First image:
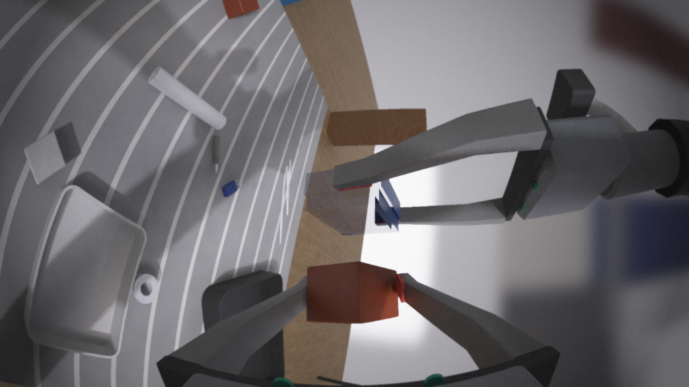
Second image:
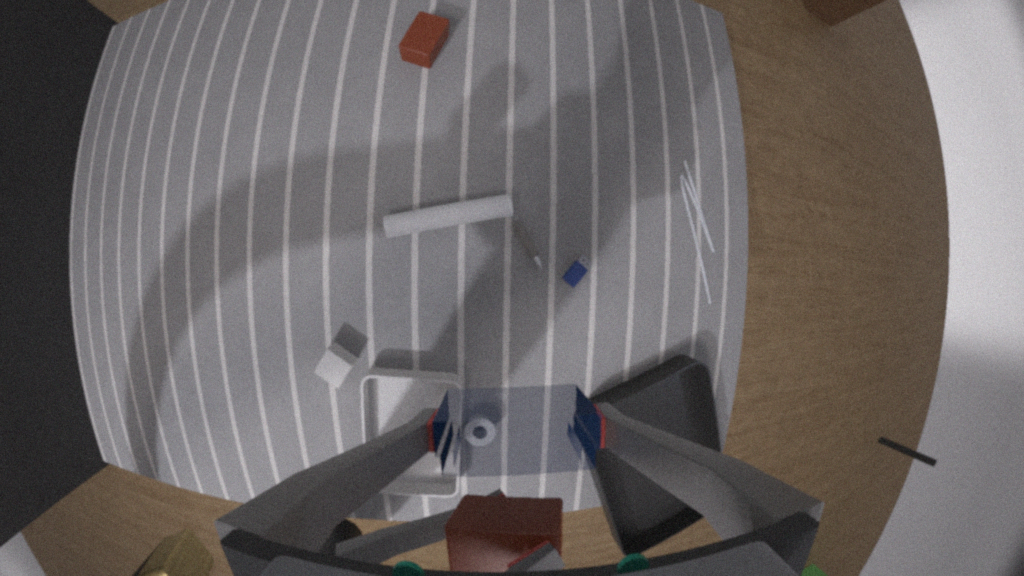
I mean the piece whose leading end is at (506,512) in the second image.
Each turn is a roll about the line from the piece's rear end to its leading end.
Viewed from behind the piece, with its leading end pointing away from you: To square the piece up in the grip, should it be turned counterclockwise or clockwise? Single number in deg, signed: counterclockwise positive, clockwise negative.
-30

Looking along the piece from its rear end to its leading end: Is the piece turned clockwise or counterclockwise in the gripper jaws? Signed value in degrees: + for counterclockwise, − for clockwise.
+30

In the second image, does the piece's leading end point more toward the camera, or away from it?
Toward

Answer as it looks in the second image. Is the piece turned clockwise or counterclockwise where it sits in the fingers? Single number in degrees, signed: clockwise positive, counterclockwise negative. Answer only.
+30

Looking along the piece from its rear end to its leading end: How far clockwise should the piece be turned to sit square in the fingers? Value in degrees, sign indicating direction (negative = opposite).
+30
